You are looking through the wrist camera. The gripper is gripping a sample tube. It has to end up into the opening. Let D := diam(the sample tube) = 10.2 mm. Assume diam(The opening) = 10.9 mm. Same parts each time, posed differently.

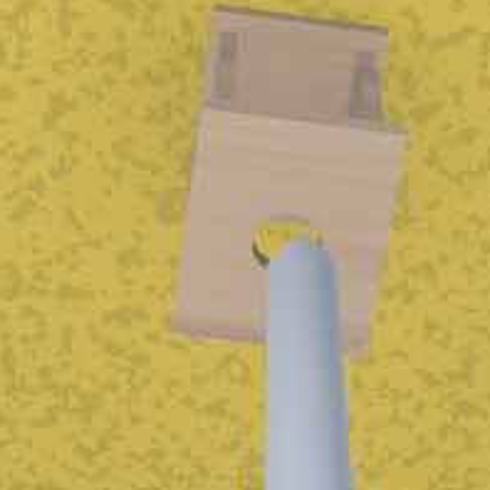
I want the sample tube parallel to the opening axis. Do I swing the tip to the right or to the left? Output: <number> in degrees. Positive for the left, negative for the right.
0
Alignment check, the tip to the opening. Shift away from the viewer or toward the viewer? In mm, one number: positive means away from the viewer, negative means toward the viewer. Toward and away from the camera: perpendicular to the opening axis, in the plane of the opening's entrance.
2.6
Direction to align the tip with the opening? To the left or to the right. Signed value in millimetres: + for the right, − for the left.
-2.1

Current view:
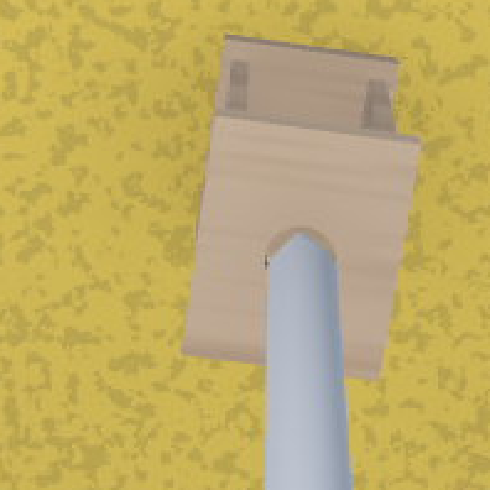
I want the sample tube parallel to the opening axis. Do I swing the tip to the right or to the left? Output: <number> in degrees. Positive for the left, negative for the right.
0
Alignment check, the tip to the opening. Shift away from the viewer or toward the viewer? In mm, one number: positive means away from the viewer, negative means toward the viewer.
3.3
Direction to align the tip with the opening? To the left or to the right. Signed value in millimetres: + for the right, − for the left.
-0.2

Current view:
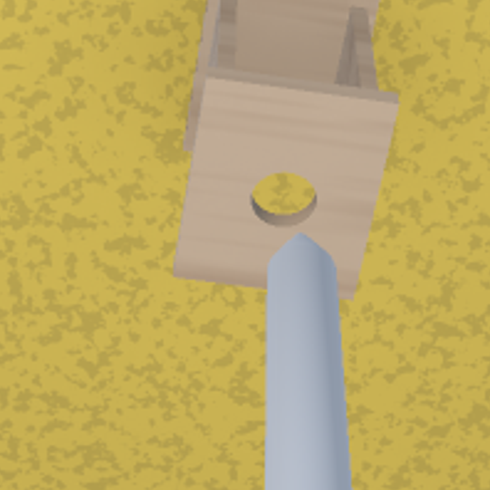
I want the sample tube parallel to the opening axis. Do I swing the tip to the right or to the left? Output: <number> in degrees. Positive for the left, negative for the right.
0
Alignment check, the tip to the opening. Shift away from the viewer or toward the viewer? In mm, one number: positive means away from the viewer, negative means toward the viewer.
5.8
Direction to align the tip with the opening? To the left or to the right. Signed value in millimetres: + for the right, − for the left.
-2.4

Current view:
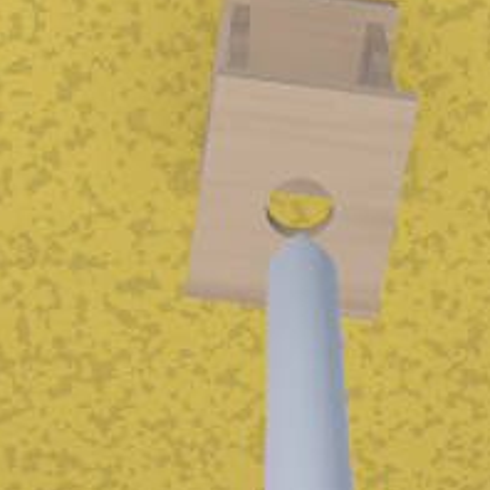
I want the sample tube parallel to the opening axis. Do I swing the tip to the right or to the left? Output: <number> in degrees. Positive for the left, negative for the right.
0
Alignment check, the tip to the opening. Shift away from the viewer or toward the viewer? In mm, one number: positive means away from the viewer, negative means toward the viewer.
0.0
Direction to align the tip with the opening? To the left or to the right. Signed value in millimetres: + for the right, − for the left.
0.0

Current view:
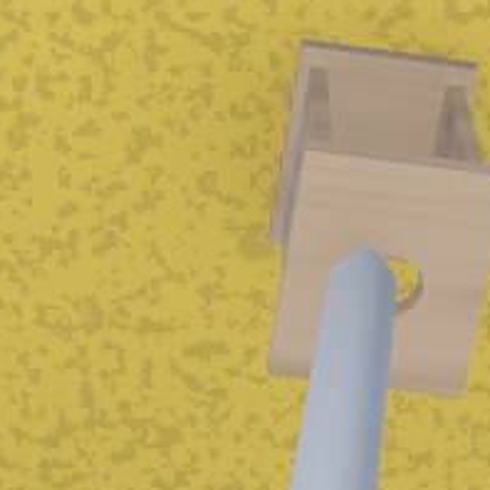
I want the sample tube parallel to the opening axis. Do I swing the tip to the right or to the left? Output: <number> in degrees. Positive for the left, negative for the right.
7
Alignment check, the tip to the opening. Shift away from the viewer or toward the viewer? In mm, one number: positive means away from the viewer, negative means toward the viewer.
6.1
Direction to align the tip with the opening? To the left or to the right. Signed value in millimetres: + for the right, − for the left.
2.5
